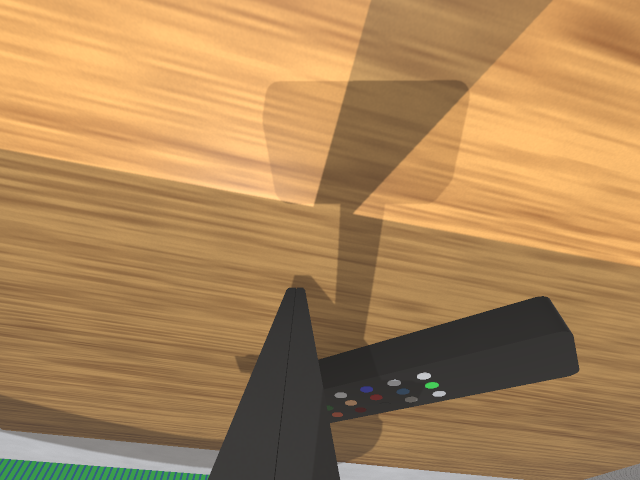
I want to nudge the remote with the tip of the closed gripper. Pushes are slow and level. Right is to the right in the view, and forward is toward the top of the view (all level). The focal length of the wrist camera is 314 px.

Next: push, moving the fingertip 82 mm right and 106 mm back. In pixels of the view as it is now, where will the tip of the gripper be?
(439, 404)

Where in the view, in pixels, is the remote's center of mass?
(393, 376)

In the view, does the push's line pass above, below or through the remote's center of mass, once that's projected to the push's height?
Above it

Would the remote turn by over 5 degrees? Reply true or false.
true

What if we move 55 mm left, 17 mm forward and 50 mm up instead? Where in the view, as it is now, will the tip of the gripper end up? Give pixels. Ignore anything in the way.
(50, 405)

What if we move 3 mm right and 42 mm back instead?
(307, 347)

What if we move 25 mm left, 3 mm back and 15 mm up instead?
(224, 327)

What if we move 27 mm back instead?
(299, 329)

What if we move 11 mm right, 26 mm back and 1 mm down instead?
(323, 326)
